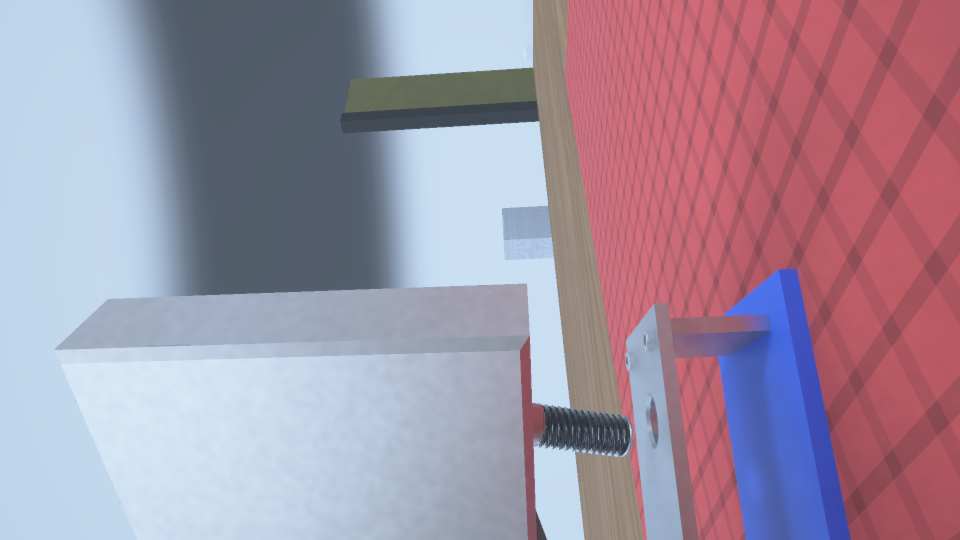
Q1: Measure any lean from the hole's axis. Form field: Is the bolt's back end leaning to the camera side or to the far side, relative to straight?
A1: The back end leans 17.7° to the camera side.

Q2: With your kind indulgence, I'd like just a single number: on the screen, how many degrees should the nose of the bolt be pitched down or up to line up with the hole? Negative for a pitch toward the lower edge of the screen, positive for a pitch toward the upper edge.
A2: +8.5°

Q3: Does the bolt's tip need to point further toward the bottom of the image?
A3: No

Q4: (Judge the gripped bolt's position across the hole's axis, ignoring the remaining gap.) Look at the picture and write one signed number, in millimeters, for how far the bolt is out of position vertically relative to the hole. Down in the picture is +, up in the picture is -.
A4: +2.6 mm

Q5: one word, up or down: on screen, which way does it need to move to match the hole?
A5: up

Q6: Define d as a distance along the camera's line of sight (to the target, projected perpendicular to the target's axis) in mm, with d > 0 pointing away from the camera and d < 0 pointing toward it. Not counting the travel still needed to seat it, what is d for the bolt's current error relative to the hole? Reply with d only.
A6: 1.8

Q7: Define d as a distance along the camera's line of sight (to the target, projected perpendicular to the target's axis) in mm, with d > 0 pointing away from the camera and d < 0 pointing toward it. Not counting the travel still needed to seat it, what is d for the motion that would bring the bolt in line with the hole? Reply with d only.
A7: -1.8
